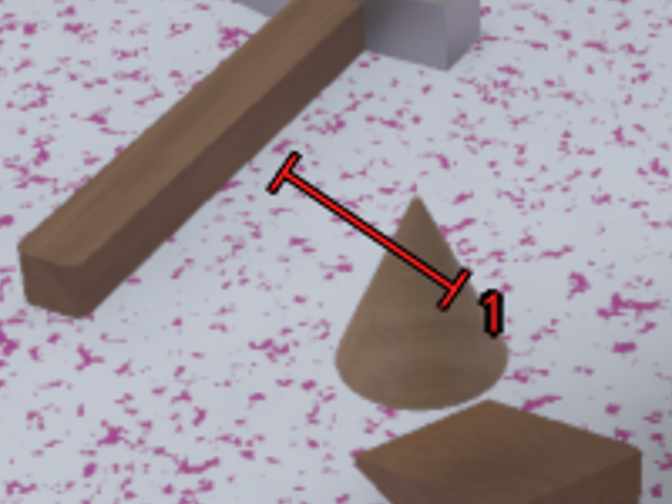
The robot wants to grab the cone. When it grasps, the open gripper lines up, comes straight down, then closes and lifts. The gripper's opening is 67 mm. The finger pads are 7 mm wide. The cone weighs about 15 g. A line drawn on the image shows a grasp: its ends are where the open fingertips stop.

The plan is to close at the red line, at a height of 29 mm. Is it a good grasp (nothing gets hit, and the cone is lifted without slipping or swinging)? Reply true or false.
true
